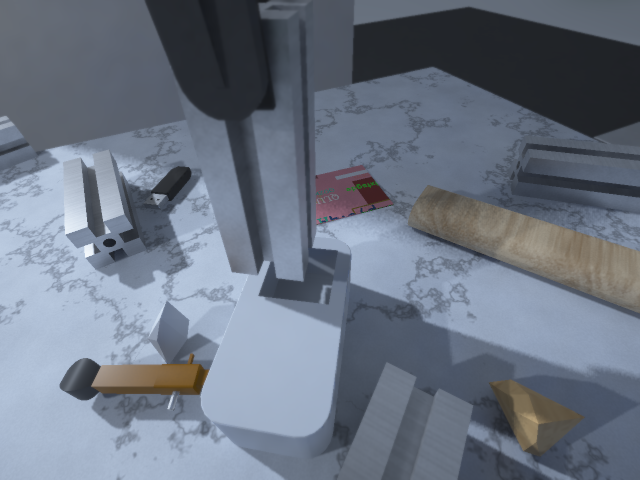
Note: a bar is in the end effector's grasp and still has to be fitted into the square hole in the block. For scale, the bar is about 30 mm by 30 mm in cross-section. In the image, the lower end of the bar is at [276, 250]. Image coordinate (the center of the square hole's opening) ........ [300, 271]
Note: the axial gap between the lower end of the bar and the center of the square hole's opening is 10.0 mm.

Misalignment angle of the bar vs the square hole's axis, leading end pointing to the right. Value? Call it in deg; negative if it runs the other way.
-3
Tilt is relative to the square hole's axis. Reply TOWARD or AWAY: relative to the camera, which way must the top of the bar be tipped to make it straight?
TOWARD
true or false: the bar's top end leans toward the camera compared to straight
false
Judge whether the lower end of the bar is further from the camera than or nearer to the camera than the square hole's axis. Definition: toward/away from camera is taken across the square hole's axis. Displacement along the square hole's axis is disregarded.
Further
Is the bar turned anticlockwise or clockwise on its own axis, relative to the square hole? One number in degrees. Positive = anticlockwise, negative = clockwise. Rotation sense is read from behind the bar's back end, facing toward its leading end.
0
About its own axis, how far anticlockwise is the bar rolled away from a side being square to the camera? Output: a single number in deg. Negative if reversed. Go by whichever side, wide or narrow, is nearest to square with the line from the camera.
-21
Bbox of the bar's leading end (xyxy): [231, 224, 316, 281]
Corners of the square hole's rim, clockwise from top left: [276, 244], [337, 250], [328, 304], [258, 296]
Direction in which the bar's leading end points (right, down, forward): [0.00, 0.72, 0.69]
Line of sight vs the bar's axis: 45°
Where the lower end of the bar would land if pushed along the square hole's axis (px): [279, 265]
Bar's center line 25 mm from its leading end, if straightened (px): [267, 206]
